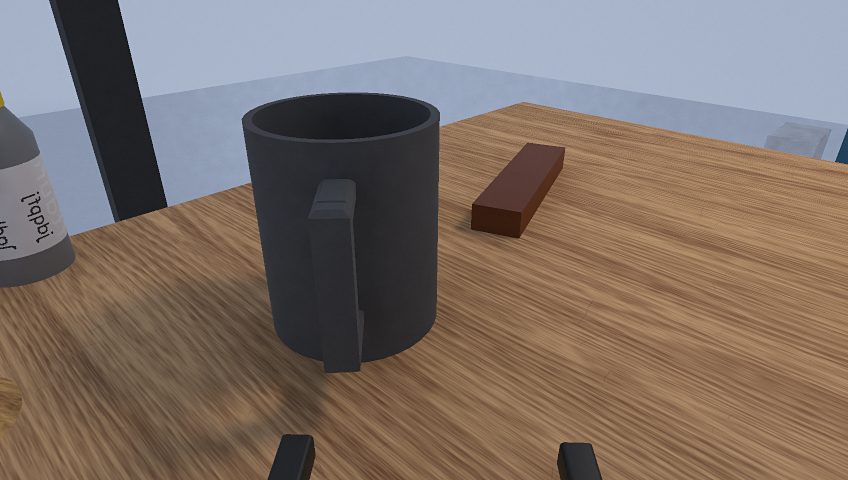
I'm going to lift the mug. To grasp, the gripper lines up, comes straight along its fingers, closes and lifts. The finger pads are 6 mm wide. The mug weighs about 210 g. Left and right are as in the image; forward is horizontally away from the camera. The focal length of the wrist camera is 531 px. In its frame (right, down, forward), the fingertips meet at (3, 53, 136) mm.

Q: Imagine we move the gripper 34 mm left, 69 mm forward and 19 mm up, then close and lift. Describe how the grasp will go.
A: It's held firmly, and lifts cleanly.

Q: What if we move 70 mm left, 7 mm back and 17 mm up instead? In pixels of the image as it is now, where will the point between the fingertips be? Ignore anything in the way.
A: (128, 422)

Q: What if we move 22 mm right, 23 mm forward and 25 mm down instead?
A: (501, 447)

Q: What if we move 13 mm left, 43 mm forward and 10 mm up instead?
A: (393, 317)

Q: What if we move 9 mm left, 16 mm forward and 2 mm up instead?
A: (401, 397)

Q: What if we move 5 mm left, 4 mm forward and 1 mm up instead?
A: (415, 433)

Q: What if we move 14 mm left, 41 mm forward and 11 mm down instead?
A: (389, 372)

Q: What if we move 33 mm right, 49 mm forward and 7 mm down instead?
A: (529, 346)
